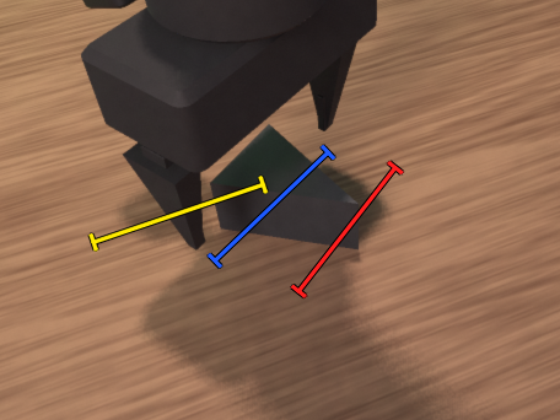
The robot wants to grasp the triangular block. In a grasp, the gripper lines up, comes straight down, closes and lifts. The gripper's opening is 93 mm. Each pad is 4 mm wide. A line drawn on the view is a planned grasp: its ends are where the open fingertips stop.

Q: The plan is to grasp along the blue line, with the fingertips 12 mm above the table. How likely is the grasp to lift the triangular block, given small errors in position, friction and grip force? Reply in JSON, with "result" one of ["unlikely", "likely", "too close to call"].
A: {"result": "likely"}
